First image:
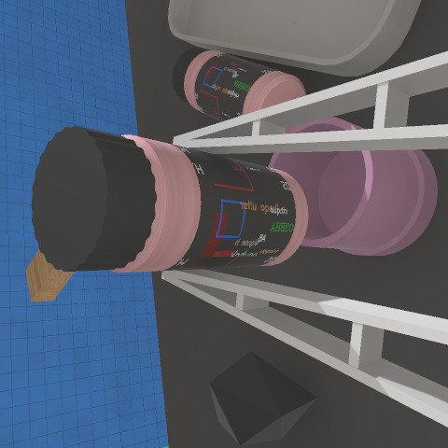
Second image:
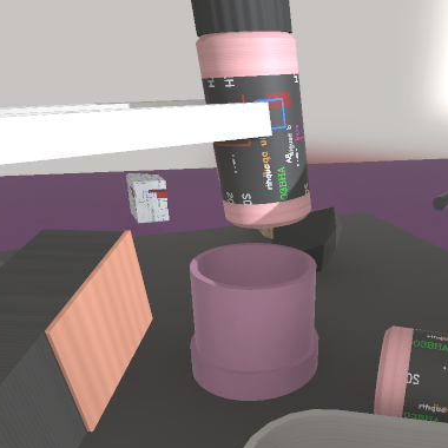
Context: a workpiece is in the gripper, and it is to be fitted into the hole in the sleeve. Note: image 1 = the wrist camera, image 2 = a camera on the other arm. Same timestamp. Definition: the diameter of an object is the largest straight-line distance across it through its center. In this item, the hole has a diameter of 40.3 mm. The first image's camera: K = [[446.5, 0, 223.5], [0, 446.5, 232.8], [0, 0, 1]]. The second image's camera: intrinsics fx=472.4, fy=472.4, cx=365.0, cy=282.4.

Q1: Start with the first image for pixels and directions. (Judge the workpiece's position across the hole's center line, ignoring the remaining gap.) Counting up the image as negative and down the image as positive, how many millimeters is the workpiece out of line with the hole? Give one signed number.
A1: +14 mm
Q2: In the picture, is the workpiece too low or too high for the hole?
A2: It's too low in the picture.
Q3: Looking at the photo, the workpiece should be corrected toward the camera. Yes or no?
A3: Yes
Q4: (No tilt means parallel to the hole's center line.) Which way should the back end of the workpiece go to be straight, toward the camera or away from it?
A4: Away from the camera, by 7°.
